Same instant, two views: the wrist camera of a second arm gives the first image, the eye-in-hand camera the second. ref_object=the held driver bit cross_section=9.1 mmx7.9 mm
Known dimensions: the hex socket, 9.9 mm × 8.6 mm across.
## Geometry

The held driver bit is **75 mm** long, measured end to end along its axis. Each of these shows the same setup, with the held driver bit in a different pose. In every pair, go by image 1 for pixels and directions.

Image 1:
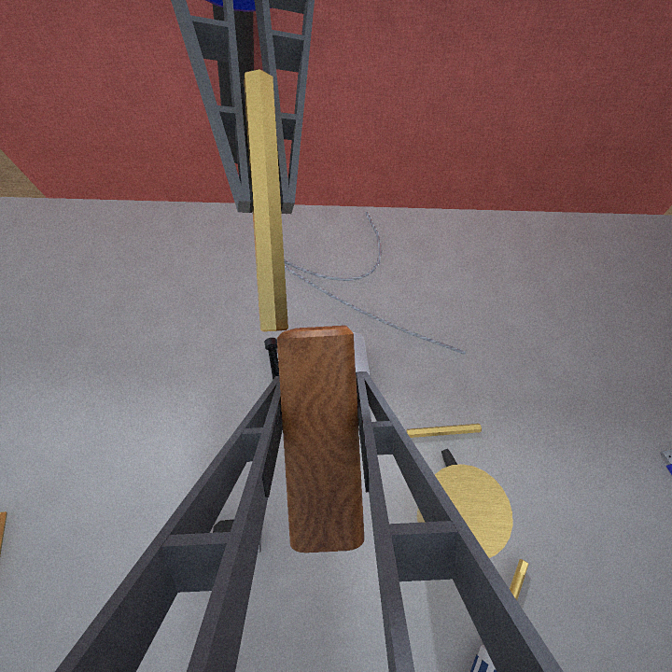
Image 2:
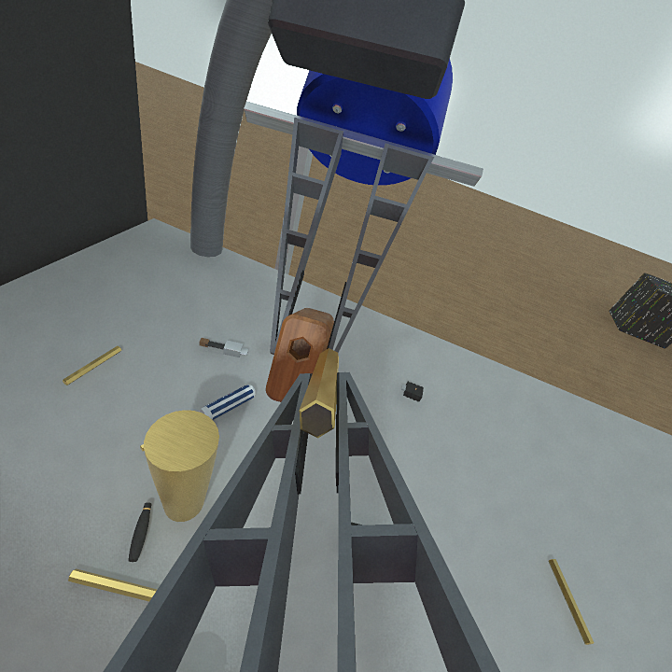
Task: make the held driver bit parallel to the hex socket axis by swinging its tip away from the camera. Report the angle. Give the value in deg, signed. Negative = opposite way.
0.0

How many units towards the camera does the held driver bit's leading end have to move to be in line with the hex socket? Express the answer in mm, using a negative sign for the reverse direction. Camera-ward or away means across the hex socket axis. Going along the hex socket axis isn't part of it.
1.8

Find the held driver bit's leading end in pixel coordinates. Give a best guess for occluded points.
(274, 330)

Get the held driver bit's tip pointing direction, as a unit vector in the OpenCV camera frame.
[0.06, 1.00, 0.05]

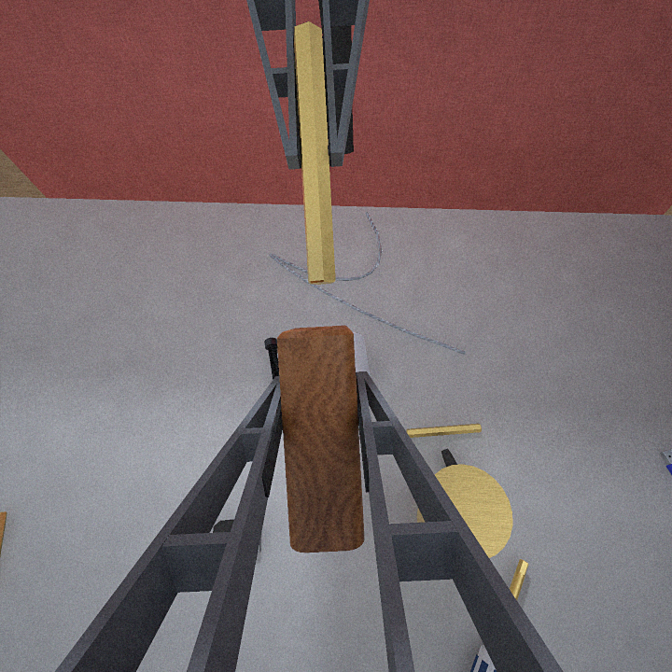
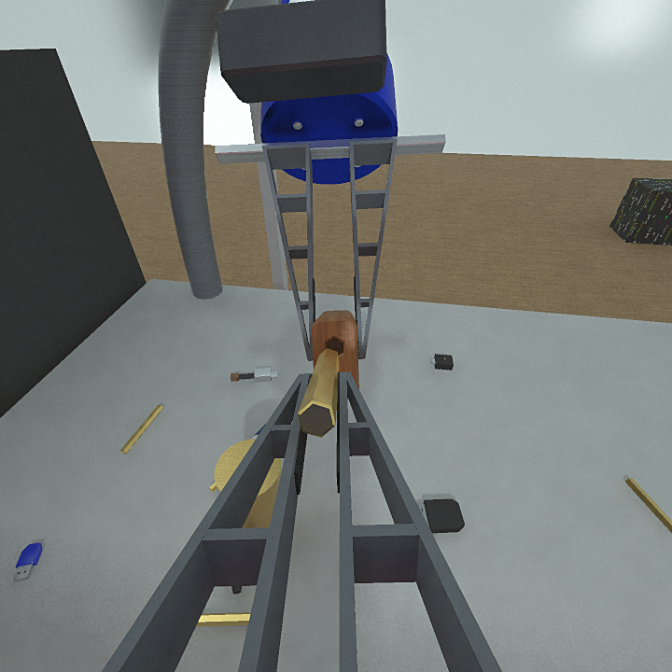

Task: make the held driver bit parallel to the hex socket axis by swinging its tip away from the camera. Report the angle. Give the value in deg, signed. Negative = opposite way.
0.0

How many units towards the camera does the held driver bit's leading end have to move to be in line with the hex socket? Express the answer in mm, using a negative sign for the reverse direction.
2.2

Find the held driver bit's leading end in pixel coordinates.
(321, 283)

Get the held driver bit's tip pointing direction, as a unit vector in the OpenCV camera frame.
[0.06, 1.00, 0.05]
